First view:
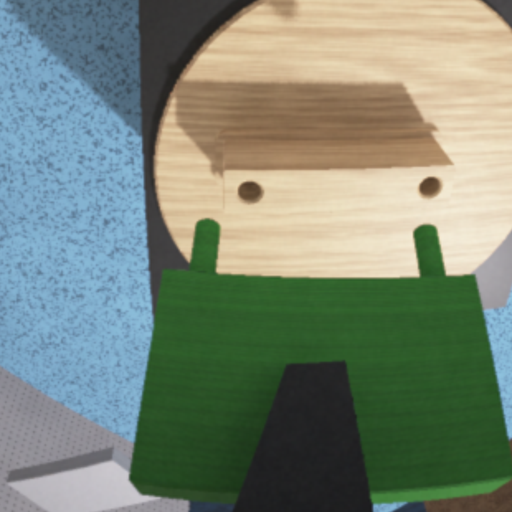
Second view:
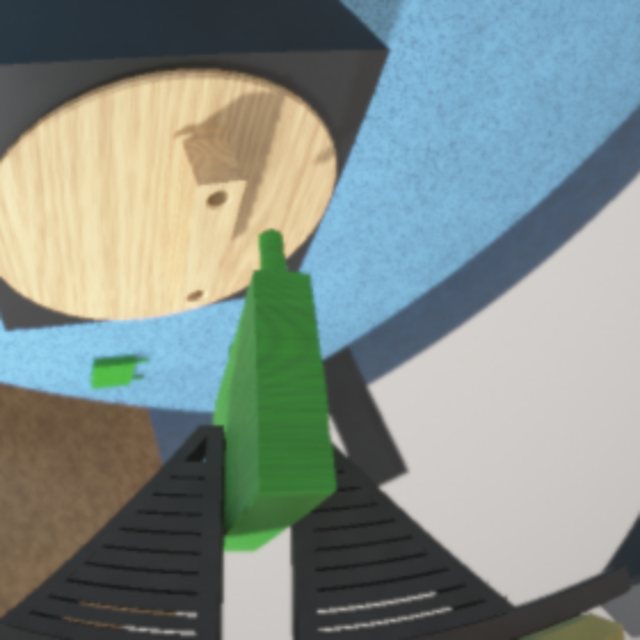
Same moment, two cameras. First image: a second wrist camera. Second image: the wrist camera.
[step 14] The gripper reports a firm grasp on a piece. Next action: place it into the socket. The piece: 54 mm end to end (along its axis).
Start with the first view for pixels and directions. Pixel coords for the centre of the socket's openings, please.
[342, 191]
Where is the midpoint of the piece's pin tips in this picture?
[318, 229]
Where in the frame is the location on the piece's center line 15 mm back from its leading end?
[320, 292]
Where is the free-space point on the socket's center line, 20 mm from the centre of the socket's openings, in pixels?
[360, 239]
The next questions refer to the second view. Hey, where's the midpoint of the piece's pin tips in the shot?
[252, 298]
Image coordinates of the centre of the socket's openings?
[206, 254]
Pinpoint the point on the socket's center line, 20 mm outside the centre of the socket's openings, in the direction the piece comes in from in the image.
[229, 317]
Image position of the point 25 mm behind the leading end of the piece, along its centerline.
[255, 393]
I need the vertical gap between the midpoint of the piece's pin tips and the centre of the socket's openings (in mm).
20.9
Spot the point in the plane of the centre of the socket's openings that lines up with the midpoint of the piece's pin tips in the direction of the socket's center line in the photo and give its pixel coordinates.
[225, 231]
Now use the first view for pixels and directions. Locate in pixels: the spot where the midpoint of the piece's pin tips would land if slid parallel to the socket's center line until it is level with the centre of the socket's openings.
[304, 178]
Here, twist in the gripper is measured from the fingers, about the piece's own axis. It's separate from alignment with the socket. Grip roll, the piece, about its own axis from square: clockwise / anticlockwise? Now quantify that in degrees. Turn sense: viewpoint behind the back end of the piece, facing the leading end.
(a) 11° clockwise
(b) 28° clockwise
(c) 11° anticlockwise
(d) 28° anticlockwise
a
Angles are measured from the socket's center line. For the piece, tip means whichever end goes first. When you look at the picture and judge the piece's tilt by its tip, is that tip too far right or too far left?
The tip is too far right.
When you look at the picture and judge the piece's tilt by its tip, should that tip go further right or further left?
The tip should go further left.
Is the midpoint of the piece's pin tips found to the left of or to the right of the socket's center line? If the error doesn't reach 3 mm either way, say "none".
left
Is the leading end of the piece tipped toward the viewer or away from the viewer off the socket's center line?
toward
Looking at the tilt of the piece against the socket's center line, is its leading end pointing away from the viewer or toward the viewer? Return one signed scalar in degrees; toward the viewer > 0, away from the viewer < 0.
16
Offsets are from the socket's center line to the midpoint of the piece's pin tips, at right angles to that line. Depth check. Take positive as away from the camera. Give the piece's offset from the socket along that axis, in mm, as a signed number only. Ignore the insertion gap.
-6.6
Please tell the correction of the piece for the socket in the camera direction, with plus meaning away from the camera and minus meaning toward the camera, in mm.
+6.6 mm
